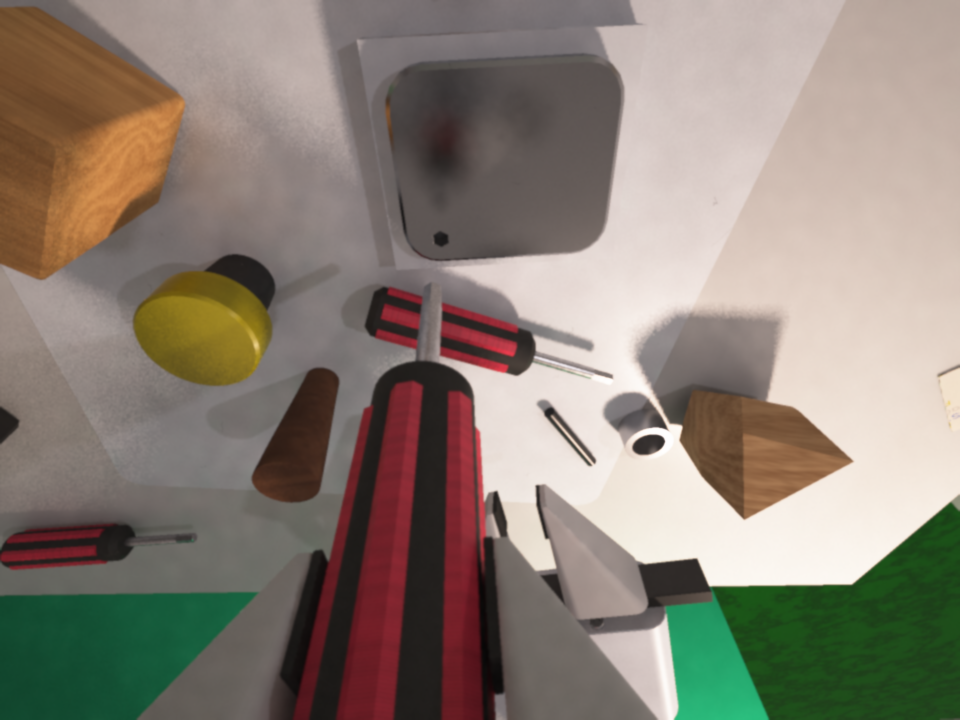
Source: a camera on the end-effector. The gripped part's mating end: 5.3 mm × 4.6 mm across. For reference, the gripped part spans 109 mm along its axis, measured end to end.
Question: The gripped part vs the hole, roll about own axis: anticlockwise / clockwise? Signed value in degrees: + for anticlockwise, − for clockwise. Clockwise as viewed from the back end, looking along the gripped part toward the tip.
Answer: 1

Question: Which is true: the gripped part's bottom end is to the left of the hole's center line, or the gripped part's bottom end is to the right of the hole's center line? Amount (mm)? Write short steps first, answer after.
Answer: Tip at (433, 289), hole at (440, 239)
Gap along the axis ≈ 34.3 mm
Pushed straight in, it lands at (437, 238)
Its miss has a component of 3.6 px to the left
Scale that way ≈ 3.01 px/mm
Offset = 3.6 / 3.01 = 1.2 mm
So: 1.2 mm left

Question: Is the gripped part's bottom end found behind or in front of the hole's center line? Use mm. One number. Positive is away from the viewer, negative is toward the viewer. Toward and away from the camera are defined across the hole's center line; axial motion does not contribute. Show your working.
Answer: Tip at (433, 289), hole at (440, 239)
Gap along the axis ≈ 34.3 mm
Pushed straight in, it lands at (437, 238)
Its miss has a component of 0.8 px toward the viewer
Scale that way ≈ 2.83 px/mm
Offset = 0.8 / 2.83 = 0.3 mm
So: -0.3
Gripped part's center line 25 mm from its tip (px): (428, 343)
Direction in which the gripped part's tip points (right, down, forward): [-0.04, -0.62, 0.78]
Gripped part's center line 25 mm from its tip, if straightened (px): (428, 343)
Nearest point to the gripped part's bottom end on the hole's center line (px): (437, 290)
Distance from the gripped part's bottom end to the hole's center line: 1.2 mm
